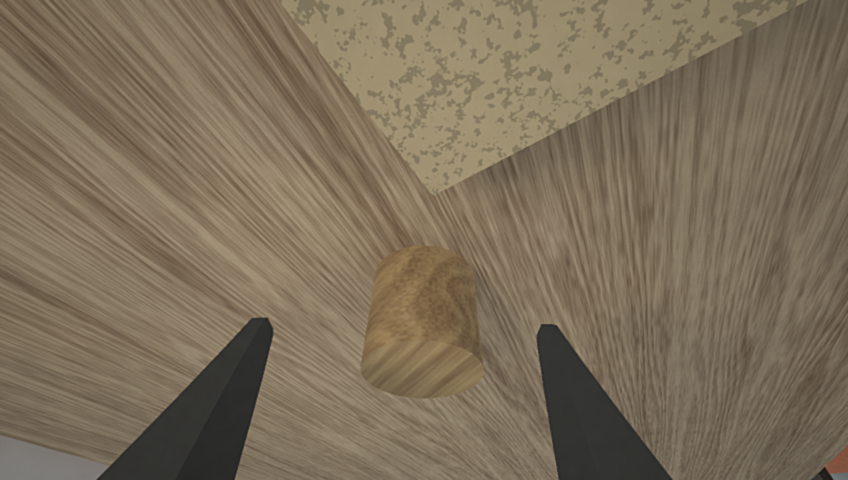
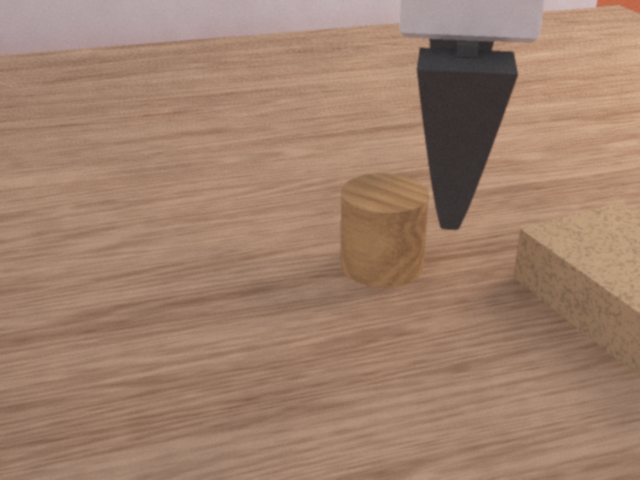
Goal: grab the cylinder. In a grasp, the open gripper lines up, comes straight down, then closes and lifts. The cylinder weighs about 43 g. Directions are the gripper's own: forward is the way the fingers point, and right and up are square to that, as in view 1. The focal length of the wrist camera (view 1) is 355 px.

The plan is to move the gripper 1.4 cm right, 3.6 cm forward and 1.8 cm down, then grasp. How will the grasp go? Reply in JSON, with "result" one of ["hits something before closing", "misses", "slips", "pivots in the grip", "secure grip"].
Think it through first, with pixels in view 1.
Open fingertips: (346, 274) and (543, 278)
Their height above the table: 1.0 cm
Way in: clear.
The fingers overlap it by 3.4 cm from their tips.
Width at the pads: 4.3 cm
Once gripped, the pads press on it about 10° from head-on.
Weight: about 43 g
Center of mass: (423, 321), 1.5 cm horizontally from the middle of where it's gripped
The pads can hold that.
Answer: {"result": "secure grip"}
